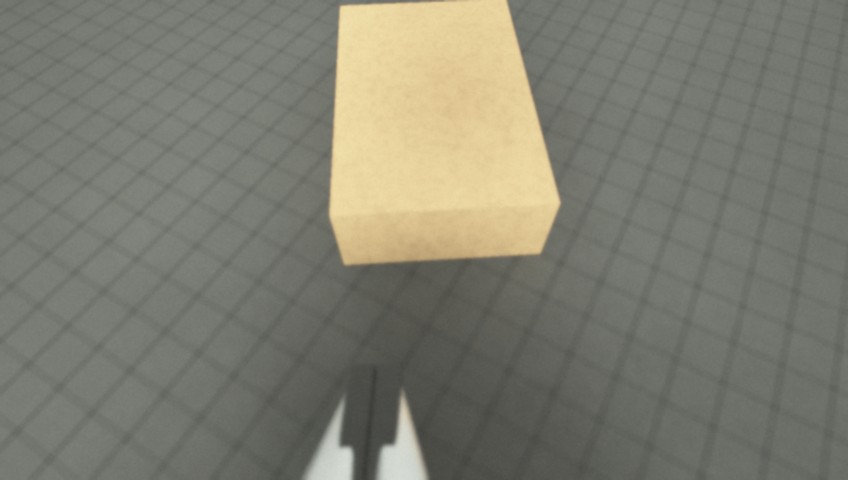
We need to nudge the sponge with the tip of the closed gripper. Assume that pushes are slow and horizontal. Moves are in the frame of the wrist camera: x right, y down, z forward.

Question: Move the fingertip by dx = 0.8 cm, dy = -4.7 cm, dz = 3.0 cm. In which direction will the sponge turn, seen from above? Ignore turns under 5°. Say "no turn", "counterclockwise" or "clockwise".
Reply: no turn

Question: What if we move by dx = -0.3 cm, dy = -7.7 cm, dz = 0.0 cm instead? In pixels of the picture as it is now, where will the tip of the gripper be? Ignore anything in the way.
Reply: (363, 53)
